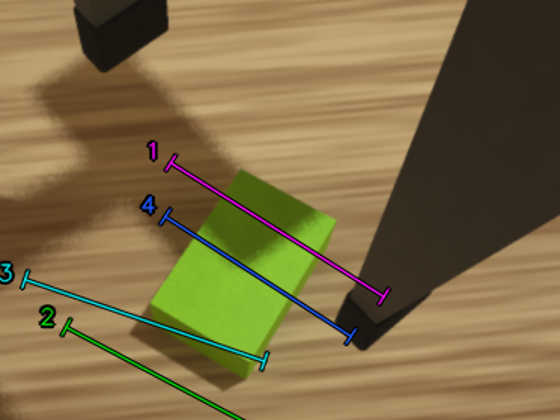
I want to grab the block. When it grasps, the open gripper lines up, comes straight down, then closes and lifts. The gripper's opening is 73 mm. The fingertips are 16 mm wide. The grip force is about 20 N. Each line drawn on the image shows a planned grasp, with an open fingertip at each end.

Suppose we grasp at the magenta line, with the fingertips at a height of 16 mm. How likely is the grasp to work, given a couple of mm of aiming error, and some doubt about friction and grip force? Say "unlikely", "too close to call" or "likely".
likely
